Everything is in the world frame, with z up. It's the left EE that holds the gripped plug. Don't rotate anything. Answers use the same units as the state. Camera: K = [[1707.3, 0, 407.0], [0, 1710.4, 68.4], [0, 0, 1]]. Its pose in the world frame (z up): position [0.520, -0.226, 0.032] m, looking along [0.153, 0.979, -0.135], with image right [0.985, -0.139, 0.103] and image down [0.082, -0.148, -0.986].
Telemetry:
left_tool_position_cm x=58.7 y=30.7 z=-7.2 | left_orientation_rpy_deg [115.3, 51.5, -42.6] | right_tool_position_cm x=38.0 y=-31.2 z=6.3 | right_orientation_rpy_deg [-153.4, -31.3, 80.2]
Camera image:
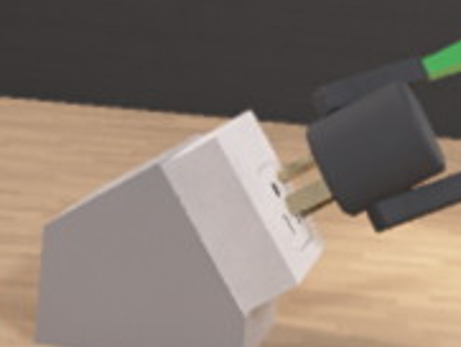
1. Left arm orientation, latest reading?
[115.3, 51.5, -42.6]
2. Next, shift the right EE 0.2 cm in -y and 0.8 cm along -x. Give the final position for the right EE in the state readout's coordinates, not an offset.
x=37.2 y=-31.4 z=6.3
